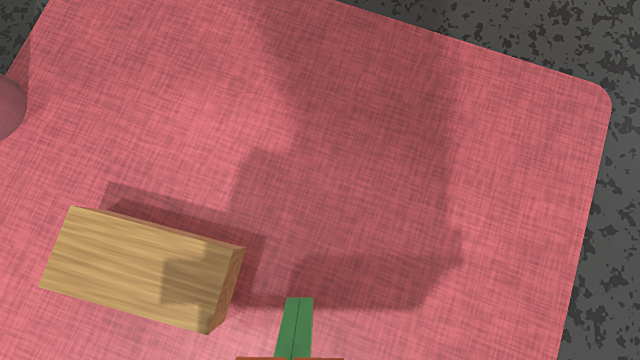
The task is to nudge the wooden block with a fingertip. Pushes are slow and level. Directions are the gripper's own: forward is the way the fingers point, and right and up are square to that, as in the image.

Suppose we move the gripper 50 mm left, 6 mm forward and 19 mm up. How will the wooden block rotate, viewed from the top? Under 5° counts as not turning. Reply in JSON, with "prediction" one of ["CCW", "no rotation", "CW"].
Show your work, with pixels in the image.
The push goes from (300, 308) to (192, 262).
In the image, it goes mostly left.
The center of mass is at (150, 265).
The push's line passes above the center of mass.
Pushing left, above the center of mass, turns it counterclockwise.
Answer: {"prediction": "CCW"}
